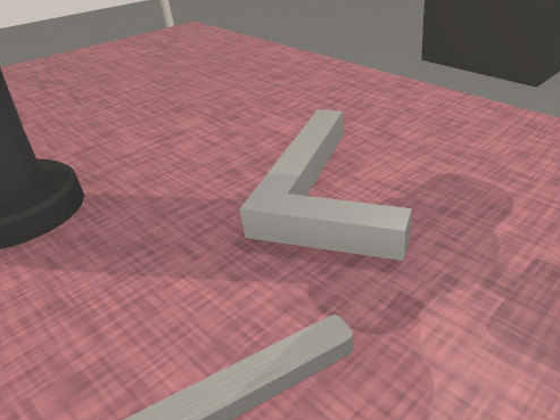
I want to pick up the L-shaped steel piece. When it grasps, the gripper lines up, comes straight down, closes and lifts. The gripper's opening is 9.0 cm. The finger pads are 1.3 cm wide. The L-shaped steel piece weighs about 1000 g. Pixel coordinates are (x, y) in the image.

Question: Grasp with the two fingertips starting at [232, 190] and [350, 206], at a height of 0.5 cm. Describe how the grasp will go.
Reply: It's held firmly, and lifts cleanly.
